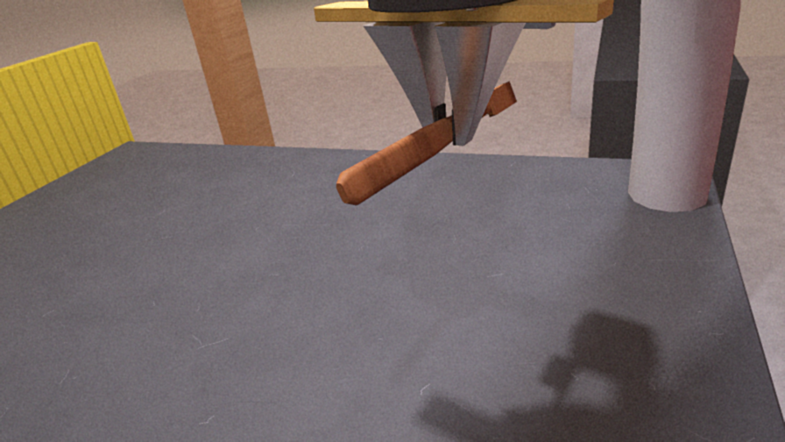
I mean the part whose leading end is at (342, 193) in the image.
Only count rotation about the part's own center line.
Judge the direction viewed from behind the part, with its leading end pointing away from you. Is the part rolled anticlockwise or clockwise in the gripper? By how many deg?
23° clockwise
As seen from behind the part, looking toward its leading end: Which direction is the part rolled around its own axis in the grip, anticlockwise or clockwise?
Clockwise
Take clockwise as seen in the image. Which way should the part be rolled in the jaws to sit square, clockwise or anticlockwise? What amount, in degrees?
23° clockwise
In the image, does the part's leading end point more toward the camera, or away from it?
Toward
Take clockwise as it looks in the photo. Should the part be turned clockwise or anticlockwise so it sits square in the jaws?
Clockwise
